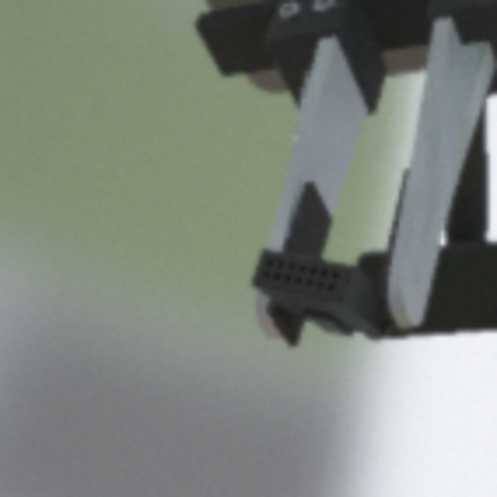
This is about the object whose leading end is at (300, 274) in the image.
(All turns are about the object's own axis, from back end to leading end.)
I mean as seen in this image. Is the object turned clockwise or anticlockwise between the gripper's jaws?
clockwise
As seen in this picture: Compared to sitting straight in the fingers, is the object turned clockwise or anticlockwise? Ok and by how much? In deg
clockwise, 17°
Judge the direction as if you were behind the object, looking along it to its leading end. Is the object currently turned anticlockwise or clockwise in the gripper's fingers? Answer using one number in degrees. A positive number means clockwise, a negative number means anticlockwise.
-17
